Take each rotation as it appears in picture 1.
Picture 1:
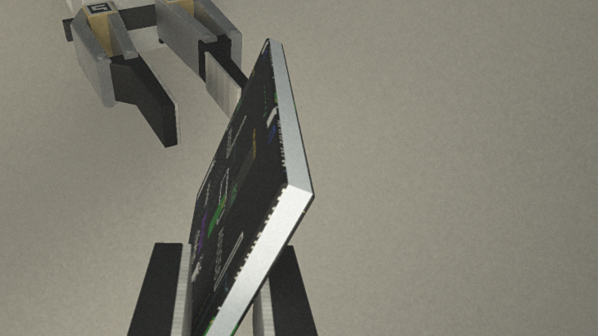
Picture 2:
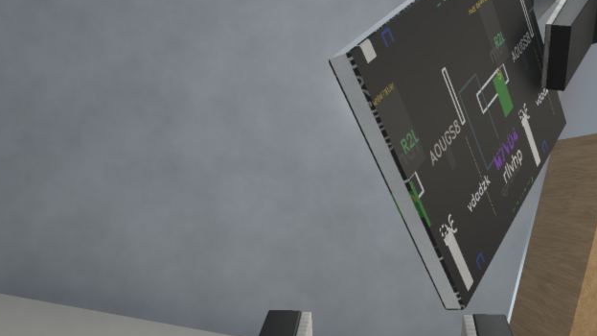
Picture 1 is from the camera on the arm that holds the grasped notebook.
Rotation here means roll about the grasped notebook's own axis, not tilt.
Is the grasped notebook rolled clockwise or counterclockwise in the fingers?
Clockwise

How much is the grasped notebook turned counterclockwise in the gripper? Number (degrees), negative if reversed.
-21
